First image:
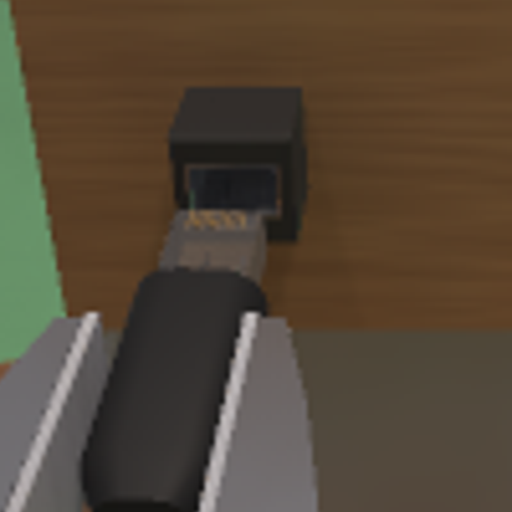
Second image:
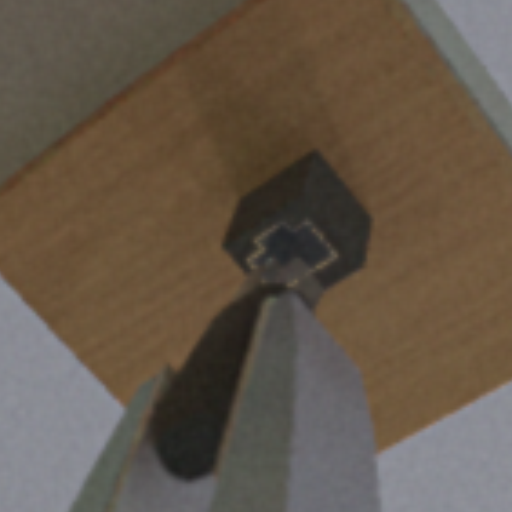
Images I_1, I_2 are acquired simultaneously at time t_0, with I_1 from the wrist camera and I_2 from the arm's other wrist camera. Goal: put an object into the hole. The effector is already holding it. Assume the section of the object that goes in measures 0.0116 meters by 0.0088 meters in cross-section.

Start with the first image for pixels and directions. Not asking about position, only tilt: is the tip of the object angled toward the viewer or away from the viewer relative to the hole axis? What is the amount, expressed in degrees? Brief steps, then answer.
If it were straight, the object would be seen about 29° from end-on
It's seen about 39° from end-on
Its tail end leans 39 - 29 = 10° away from the viewer, so its tip points toward the viewer
=> toward, 10 deg
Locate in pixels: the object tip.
(222, 229)
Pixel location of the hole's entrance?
(233, 192)
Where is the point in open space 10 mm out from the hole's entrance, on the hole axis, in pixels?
(224, 225)
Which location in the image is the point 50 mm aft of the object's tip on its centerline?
(146, 506)
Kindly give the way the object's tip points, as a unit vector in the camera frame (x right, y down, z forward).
[0.05, -0.69, 0.72]
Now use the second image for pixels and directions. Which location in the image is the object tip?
(282, 291)
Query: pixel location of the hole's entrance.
(292, 257)
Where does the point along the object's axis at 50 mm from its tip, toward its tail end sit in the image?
(201, 439)
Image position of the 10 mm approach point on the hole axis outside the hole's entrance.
(283, 288)
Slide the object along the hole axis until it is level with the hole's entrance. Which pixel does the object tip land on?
(292, 257)
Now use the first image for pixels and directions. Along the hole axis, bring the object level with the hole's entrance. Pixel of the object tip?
(233, 191)
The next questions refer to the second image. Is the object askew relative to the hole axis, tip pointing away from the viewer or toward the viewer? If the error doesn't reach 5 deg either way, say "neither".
away
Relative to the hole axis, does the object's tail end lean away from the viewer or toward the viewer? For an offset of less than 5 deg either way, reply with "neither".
toward
